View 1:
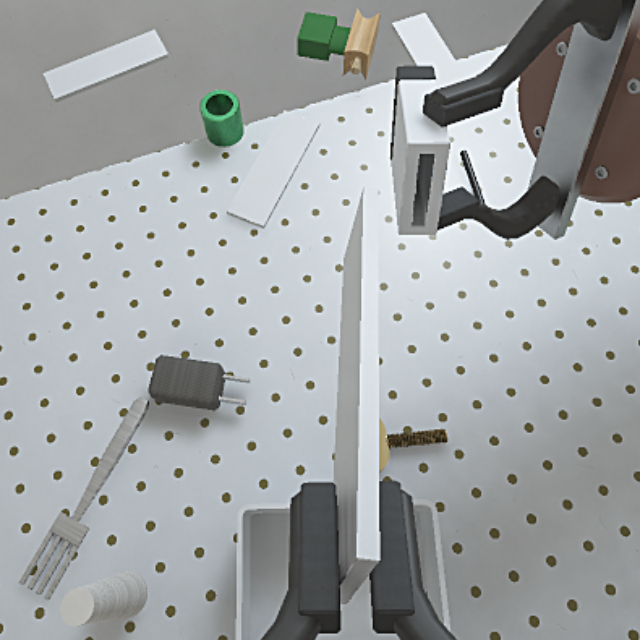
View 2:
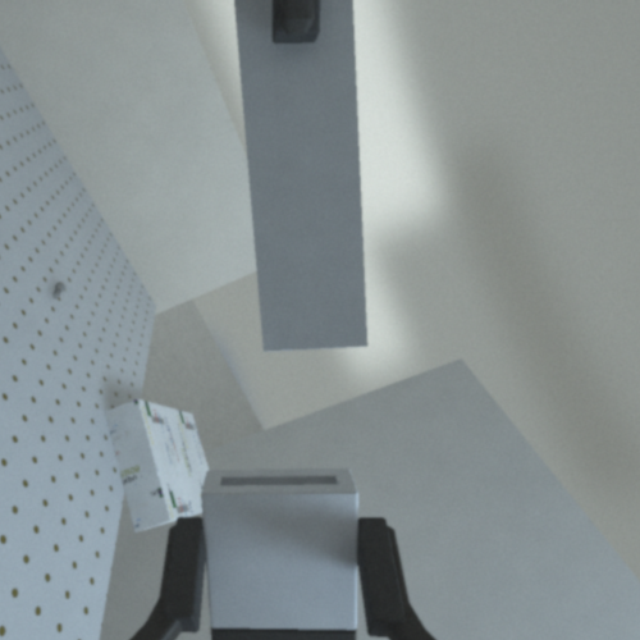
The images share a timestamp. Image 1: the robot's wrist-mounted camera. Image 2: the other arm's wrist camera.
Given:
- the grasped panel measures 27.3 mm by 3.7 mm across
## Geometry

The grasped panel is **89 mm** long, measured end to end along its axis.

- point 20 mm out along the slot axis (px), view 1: (429, 235)
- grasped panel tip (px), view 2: (314, 348)
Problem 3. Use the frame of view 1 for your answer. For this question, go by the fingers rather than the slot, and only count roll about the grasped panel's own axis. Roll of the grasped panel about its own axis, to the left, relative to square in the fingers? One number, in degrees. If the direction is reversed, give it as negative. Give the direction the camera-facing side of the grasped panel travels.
-12
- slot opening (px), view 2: (278, 480)
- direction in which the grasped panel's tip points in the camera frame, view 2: [0.09, 0.98, 0.19]
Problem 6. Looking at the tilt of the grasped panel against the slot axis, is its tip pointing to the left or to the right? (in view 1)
right
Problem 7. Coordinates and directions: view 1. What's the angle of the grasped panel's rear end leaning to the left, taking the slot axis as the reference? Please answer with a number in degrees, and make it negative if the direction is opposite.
3
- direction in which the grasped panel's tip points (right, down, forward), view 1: [0.09, -0.74, 0.66]
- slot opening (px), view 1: (422, 192)
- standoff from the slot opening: 28 mm
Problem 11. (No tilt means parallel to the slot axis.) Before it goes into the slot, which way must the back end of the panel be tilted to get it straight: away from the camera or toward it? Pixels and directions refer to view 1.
The back end must be tilted 2° toward the camera.
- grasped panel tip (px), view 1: (359, 225)
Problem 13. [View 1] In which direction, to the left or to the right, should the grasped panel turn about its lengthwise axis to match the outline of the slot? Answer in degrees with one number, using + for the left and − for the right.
10
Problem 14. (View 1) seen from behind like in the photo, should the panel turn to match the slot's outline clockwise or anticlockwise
anticlockwise
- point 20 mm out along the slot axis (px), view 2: (275, 401)
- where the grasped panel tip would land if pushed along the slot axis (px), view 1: (357, 164)
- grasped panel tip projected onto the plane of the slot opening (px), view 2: (315, 445)
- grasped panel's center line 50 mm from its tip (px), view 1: (355, 386)
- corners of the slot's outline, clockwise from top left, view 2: (221, 476), (335, 475), (338, 483), (219, 485)
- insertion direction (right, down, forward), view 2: [0.05, 0.97, 0.23]
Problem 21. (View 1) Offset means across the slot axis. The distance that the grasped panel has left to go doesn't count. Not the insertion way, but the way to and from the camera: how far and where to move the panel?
14 mm farther from the camera
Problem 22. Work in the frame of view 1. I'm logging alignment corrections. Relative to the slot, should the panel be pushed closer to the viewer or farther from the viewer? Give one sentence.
It should be pushed farther from the viewer.
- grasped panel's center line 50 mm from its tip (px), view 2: (302, 150)
